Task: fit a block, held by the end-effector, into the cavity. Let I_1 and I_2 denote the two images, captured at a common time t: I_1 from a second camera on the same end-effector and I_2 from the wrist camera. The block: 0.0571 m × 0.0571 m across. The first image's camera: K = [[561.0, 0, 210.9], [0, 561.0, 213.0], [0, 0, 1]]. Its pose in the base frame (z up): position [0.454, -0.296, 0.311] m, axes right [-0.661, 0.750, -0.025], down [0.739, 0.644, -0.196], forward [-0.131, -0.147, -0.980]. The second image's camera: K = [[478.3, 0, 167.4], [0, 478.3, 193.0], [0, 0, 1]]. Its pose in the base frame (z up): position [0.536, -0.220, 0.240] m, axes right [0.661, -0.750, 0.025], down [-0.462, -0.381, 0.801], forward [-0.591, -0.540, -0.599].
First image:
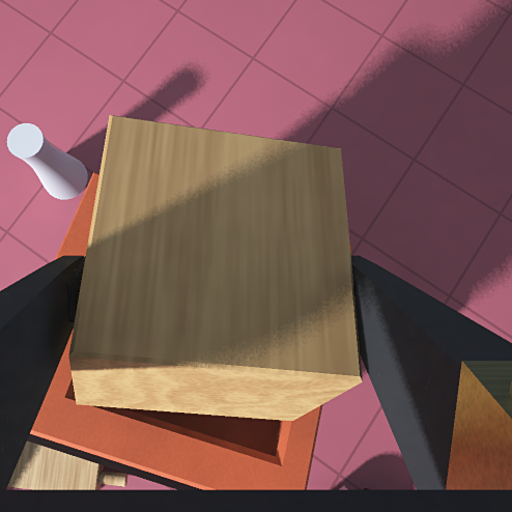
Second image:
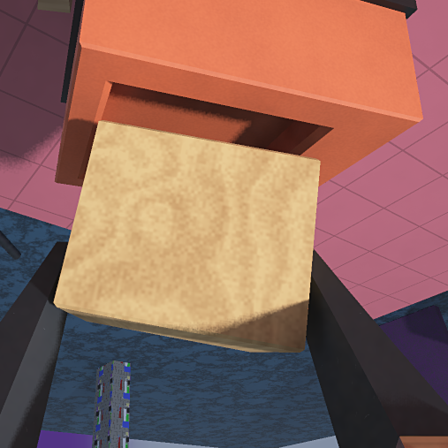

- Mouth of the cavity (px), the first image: [204, 323]
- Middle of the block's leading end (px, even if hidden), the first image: [193, 310]
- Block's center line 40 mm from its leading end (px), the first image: [219, 250]
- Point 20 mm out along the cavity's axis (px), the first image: [206, 303]
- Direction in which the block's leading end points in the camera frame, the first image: [-0.18, 0.48, 0.86]
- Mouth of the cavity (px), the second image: [188, 156]
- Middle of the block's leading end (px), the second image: [198, 176]
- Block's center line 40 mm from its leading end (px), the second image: [176, 306]
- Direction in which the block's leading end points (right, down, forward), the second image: [0.18, -0.93, 0.31]
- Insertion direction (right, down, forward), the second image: [0.05, -0.93, 0.38]
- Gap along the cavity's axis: 5.4 mm
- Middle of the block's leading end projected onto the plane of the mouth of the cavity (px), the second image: [198, 160]
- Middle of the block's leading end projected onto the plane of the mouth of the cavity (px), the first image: [192, 315]

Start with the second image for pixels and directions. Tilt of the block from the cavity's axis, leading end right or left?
Right

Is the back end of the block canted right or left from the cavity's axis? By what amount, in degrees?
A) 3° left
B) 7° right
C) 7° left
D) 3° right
C

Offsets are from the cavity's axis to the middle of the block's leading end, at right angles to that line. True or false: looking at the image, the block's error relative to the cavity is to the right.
True

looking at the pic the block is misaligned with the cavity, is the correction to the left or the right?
to the left

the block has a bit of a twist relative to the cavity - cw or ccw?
ccw

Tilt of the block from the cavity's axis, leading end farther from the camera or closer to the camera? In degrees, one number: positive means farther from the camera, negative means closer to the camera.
-3

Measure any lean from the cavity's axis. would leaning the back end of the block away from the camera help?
no

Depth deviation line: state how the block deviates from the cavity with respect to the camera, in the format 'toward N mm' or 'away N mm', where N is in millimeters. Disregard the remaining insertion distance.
away 2.7 mm

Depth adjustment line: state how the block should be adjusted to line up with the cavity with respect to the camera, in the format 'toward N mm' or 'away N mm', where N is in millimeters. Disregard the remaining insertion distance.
toward 2.7 mm

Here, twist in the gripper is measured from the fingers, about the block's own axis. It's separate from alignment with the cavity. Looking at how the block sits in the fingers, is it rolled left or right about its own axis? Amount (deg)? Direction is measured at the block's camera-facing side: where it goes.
Right, 2°
